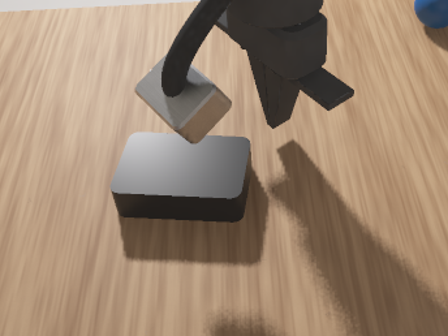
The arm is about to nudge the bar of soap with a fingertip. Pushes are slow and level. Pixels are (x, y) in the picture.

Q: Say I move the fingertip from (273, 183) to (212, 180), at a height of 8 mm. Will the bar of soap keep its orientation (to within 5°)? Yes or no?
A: Yes
